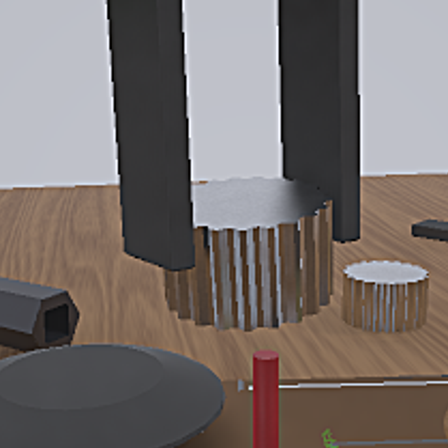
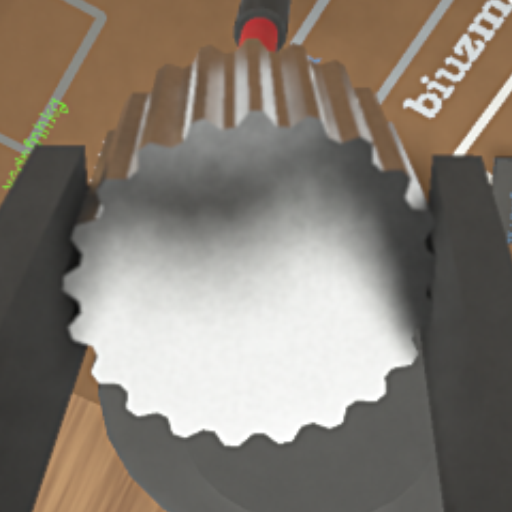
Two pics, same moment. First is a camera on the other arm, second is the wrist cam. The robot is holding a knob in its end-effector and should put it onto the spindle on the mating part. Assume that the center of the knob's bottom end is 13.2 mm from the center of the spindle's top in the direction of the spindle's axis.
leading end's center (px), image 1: [249, 293]
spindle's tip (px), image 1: [265, 354]
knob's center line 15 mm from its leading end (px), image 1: [246, 227]
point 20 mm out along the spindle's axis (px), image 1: [265, 265]
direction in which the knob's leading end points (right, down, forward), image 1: [0.05, 0.93, 0.37]
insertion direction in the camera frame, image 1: [0.00, 0.97, 0.26]
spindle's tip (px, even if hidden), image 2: [246, 106]
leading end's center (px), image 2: [253, 183]
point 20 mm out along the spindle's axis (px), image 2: [230, 189]
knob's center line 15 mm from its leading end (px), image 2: [256, 253]
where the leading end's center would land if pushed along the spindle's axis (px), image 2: [260, 129]
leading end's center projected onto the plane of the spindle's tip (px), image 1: [249, 351]

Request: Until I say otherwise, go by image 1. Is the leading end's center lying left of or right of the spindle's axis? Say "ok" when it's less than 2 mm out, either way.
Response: left

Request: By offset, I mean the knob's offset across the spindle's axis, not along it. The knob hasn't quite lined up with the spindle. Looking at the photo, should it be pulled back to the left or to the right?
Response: It should be pulled back to the right.

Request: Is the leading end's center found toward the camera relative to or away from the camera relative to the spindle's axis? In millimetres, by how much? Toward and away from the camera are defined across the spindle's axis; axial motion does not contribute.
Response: 2 mm away

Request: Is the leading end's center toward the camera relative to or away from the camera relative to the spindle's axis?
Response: away

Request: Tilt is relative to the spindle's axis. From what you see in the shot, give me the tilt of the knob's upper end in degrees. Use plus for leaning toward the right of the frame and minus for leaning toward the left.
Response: -2°

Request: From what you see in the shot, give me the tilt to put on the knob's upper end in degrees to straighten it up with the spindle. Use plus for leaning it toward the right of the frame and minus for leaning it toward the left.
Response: 2°

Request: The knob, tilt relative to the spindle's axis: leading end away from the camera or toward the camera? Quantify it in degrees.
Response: 7° away

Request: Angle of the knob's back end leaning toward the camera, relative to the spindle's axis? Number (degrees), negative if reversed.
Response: +7

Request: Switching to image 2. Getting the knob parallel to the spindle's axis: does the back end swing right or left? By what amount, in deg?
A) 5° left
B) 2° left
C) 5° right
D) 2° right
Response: A

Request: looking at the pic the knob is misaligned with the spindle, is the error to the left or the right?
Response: to the right

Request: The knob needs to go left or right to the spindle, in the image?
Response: Left
